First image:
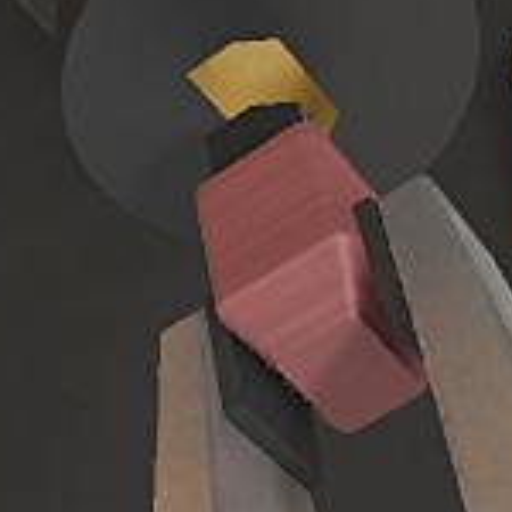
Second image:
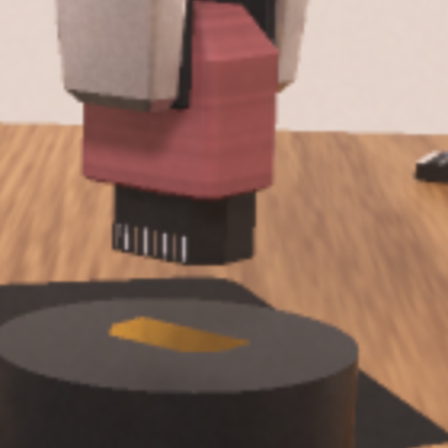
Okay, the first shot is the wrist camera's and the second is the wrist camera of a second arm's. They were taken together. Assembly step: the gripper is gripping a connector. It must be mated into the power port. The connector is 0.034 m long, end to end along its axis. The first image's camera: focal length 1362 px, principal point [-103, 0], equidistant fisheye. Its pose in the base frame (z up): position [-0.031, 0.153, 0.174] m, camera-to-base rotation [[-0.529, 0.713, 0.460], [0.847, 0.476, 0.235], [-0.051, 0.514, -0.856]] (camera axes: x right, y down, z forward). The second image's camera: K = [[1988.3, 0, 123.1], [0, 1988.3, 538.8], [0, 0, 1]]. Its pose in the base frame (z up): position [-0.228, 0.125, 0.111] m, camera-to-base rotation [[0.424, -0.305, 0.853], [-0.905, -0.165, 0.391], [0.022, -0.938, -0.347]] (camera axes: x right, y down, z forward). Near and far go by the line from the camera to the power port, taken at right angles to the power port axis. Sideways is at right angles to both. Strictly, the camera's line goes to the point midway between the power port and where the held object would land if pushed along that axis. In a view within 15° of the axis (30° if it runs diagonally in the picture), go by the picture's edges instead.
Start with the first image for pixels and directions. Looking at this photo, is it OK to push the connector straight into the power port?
Yes. It's lined up and straight, so push it straight in.
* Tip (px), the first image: [289, 162]
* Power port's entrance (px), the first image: [271, 102]
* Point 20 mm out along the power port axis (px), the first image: [302, 205]
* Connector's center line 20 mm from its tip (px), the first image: [323, 279]
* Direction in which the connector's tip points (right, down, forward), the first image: [0.05, -0.51, 0.86]
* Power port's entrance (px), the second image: [171, 336]
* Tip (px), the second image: [174, 252]
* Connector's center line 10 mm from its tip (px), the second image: [176, 182]
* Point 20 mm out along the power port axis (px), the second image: [176, 197]
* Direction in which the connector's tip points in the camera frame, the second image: [-0.02, 0.94, 0.35]
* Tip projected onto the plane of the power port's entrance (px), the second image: [171, 336]
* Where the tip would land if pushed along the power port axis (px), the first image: [271, 102]
